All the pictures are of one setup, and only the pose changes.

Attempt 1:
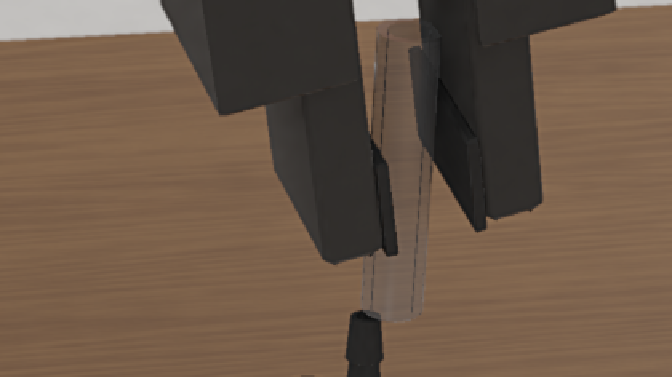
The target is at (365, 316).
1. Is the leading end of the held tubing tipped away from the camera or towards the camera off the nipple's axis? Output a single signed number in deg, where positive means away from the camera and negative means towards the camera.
1
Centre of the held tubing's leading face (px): (391, 309)
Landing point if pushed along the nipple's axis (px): (391, 311)

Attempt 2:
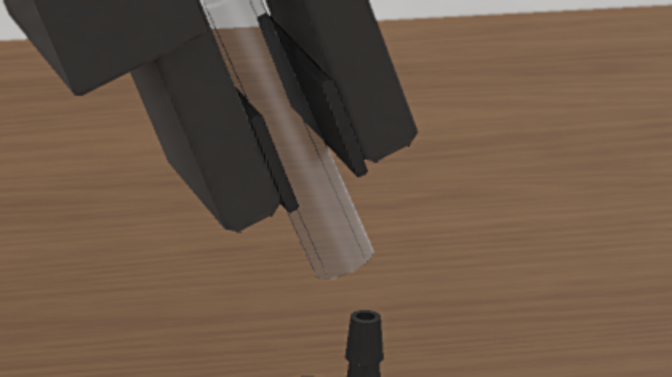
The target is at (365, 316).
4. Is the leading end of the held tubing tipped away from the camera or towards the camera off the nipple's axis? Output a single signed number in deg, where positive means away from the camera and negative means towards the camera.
-2
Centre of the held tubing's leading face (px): (345, 264)
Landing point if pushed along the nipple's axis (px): (343, 322)

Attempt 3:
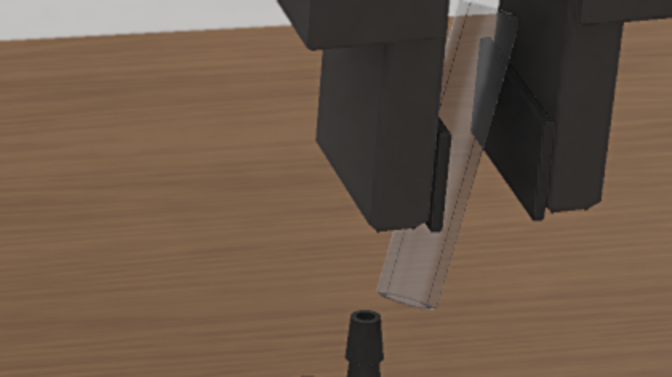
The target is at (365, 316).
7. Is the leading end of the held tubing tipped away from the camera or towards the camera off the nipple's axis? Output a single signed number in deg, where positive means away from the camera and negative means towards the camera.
-17
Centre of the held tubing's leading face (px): (406, 301)
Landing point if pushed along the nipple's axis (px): (405, 331)

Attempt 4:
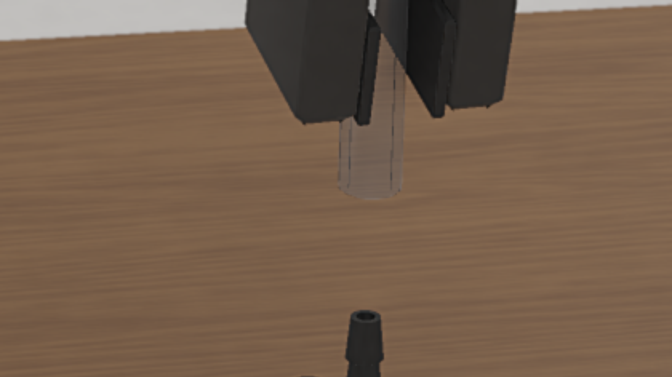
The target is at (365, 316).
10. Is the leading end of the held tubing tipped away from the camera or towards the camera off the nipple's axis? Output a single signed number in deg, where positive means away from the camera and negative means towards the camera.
0
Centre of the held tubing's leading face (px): (369, 187)
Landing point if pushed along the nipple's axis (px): (365, 316)

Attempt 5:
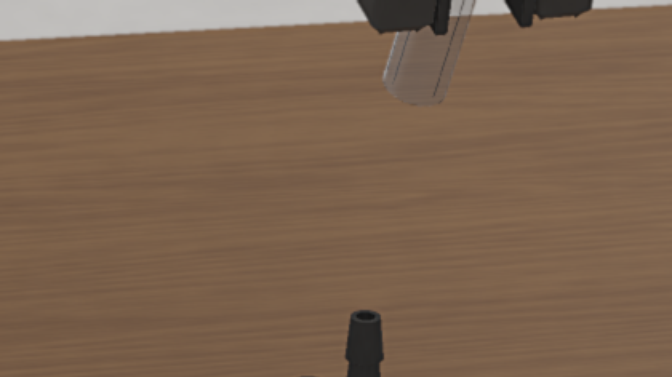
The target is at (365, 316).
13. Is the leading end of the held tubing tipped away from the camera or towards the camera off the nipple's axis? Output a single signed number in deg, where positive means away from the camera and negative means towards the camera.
12
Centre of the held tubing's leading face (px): (413, 88)
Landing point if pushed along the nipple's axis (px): (404, 332)

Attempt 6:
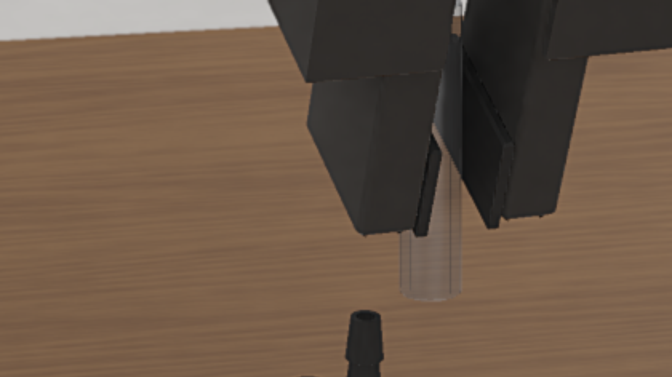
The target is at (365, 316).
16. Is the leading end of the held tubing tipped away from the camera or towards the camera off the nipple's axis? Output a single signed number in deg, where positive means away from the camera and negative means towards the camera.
-6
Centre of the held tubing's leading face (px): (430, 292)
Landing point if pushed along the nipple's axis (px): (430, 297)

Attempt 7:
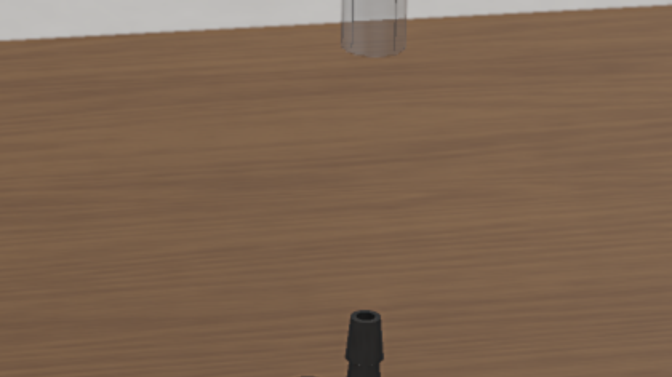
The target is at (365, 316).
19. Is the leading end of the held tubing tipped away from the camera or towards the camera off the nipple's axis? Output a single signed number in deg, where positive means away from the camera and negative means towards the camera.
-3
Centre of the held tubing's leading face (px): (373, 47)
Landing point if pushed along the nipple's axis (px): (364, 316)
